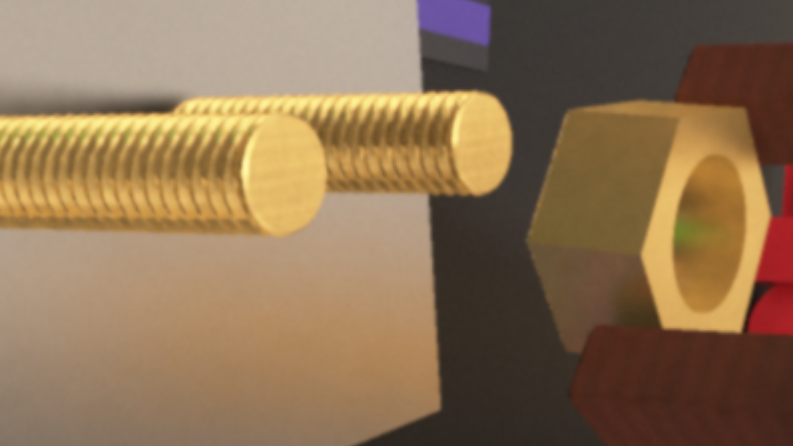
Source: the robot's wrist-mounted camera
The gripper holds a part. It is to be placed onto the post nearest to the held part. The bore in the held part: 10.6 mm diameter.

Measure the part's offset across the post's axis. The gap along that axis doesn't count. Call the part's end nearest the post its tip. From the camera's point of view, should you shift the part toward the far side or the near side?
The far side
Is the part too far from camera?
No
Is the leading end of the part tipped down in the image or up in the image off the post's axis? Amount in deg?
Up, 4.3°
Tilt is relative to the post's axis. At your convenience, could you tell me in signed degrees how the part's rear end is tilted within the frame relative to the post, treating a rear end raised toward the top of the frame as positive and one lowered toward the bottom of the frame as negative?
-4.3°
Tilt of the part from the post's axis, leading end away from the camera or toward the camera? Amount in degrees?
Away, 0.9°
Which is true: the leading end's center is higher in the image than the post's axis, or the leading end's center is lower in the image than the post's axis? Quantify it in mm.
Lower, 3.1 mm
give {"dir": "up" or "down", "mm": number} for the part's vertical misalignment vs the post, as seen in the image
{"dir": "down", "mm": 3.1}
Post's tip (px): (288, 174)
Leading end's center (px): (600, 221)
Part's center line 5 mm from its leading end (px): (664, 228)
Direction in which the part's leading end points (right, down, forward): [-0.89, -0.07, 0.44]
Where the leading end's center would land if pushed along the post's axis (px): (259, 214)
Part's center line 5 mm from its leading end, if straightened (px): (665, 223)
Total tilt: 4.4°
